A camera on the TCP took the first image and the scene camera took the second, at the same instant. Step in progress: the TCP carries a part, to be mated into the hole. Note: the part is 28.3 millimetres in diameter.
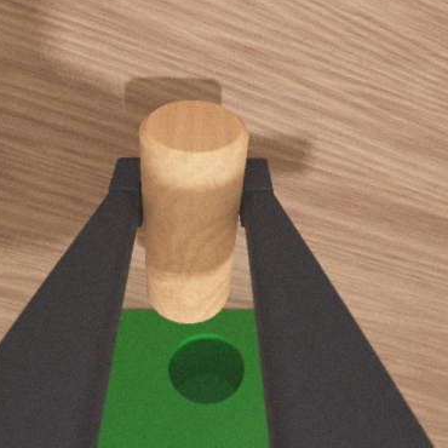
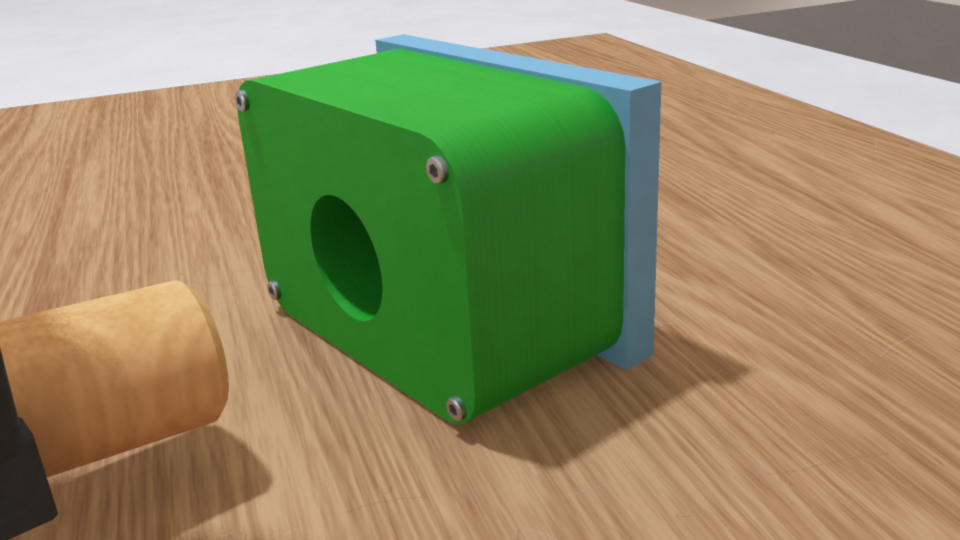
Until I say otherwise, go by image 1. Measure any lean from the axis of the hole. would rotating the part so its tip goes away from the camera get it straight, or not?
no
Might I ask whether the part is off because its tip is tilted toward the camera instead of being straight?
No
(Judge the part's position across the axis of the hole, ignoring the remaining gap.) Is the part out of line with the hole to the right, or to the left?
left
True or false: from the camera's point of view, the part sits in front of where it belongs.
False
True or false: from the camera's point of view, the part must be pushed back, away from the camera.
False
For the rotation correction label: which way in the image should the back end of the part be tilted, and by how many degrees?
Left, 2°
